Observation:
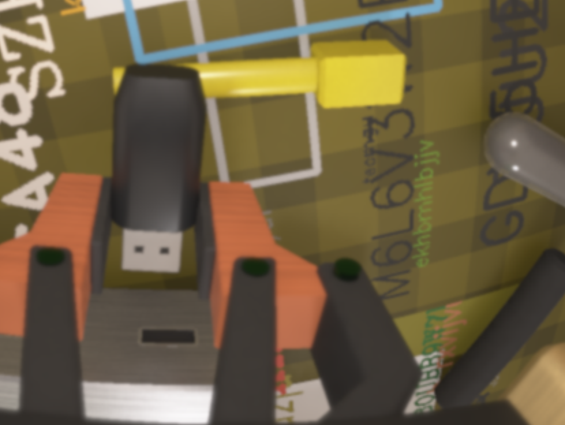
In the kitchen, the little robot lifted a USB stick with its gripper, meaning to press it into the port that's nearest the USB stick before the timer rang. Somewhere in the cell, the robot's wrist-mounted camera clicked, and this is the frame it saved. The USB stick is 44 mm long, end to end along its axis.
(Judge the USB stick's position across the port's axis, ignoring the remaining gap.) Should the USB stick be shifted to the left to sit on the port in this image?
No
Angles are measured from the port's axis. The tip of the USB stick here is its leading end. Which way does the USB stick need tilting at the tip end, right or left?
Right
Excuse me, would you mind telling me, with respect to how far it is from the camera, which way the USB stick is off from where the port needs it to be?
Too far from the camera
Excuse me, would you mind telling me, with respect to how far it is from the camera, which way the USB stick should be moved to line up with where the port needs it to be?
Nearer the camera
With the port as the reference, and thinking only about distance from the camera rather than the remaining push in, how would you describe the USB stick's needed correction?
Closer to the camera
